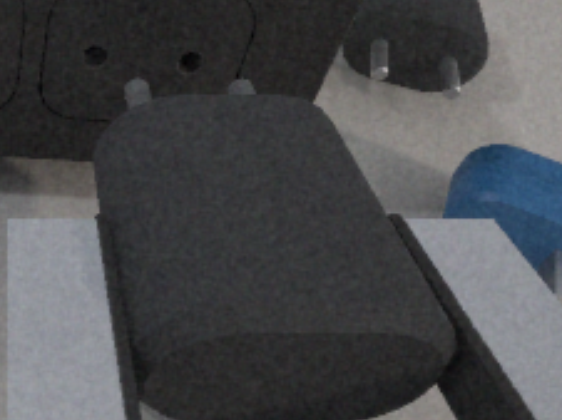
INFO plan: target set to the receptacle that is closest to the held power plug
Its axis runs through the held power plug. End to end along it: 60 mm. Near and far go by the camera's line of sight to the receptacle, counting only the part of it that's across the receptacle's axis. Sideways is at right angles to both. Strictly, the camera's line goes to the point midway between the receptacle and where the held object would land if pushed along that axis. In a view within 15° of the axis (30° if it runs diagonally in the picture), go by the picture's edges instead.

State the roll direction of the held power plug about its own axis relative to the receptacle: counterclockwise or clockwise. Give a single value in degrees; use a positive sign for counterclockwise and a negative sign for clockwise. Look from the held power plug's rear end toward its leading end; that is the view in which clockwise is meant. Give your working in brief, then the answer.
Across its leading end, its midline runs from (124, 86) to (250, 87)
Matched to the receptacle, that would run from (125, 83) to (249, 90)
So it's rolled about 4° counterclockwise
Answer: 4
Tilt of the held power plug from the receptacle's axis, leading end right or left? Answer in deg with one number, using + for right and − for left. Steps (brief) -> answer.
Leading end at (187, 87)
50 mm back along its center line: (265, 312)
If it were straight, that would be at (262, 314)
The difference has a component of 3.8 px right
At about 8.17 px/mm, that's 3.8 / 8.17 = 0.5 mm
Its rear end leans asin(0.5 / 50) = 1° that way, so its leading end points left
Answer: -1
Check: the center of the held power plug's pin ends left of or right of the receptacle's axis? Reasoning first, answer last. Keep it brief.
Leading end at (187, 87), receptacle at (143, 60)
Gap along the axis ≈ 10.6 mm
Pushed straight in, it lands at (177, 55)
Its miss has a component of 34.3 px right
Scale that way ≈ 5.26 px/mm
Offset = 34.3 / 5.26 = 6.5 mm
Answer: Right
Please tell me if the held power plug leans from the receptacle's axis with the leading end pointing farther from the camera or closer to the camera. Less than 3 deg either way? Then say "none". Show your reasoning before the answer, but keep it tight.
Leading end at (187, 87)
50 mm back along its center line: (265, 312)
If it were straight, that would be at (262, 314)
The difference has a component of 1.7 px closer to the camera
At about 4.34 px/mm, that's 1.7 / 4.34 = 0.4 mm
Its rear end leans asin(0.4 / 50) = 0° that way
Answer: none
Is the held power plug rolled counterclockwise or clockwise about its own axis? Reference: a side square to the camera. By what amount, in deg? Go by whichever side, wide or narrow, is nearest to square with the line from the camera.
25 deg clockwise
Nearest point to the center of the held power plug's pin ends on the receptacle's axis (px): (151, 92)
